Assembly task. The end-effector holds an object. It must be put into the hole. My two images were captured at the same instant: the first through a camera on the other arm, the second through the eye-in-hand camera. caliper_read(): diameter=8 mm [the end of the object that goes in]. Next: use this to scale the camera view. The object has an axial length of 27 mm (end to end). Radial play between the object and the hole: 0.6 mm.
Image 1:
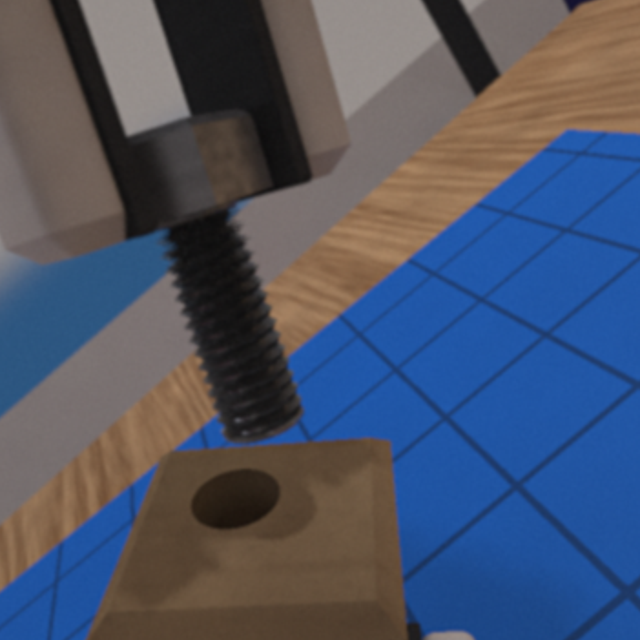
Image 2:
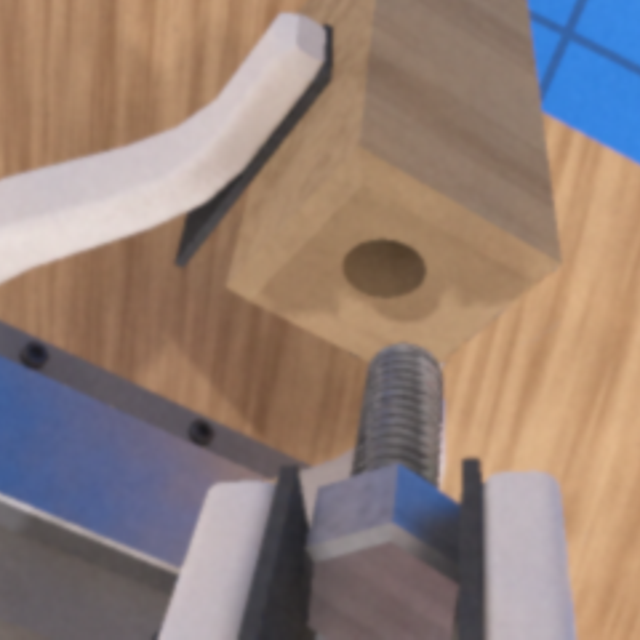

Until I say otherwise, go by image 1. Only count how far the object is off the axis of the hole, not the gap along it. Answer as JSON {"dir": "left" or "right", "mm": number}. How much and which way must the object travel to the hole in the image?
{"dir": "left", "mm": 4.1}

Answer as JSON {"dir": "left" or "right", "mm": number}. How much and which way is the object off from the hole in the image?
{"dir": "right", "mm": 4.1}

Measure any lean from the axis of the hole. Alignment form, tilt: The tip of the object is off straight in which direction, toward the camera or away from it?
The tip is off straight by 13.7° toward the camera.

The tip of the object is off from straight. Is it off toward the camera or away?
toward

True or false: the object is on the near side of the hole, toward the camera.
True

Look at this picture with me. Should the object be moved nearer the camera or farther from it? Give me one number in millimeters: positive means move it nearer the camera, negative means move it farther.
-3.1 mm

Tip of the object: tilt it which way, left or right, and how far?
7.4° to the left
